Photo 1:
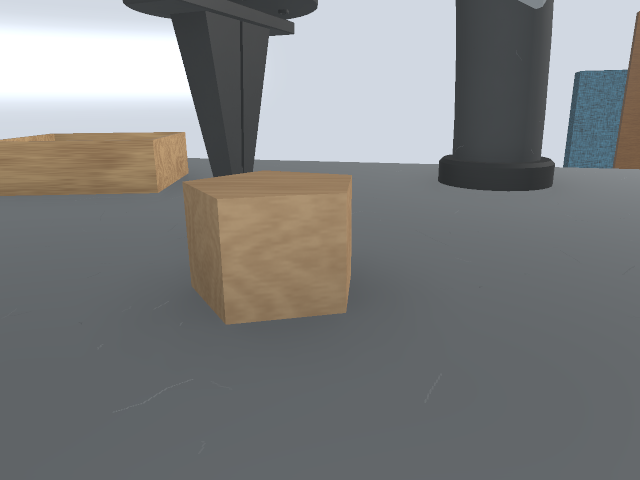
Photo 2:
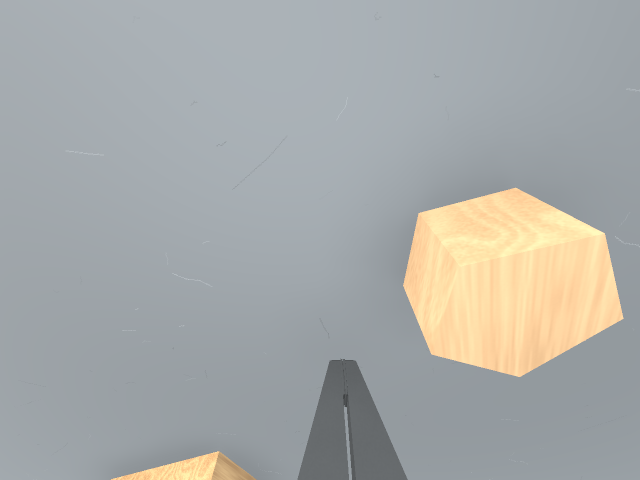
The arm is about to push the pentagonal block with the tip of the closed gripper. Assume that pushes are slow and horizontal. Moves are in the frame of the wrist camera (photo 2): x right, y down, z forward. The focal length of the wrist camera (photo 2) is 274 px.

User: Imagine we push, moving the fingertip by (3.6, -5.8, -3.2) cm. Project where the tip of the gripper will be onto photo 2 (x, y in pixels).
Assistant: (451, 244)

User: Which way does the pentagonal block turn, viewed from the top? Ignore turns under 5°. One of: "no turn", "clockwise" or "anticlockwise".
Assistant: clockwise
